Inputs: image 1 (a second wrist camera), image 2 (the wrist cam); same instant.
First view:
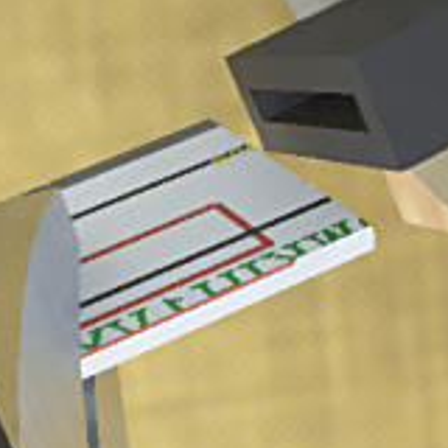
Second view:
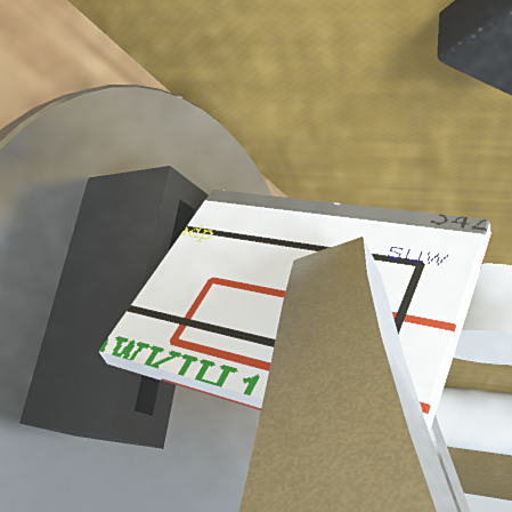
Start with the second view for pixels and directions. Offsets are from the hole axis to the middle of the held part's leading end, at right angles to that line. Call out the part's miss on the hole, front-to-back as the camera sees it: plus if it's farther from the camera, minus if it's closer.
-4 mm
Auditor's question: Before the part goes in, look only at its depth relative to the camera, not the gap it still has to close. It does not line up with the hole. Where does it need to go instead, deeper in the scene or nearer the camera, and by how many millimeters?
Deeper in the scene, 4 mm
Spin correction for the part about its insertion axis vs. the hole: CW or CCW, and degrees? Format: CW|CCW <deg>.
CCW 23
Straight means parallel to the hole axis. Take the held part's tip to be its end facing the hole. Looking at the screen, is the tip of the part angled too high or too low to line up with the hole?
Too high
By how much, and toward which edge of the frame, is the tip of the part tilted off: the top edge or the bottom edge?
11° toward the top edge
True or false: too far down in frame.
False
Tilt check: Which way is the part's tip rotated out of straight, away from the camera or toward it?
The tip is rotated 2° toward the camera.
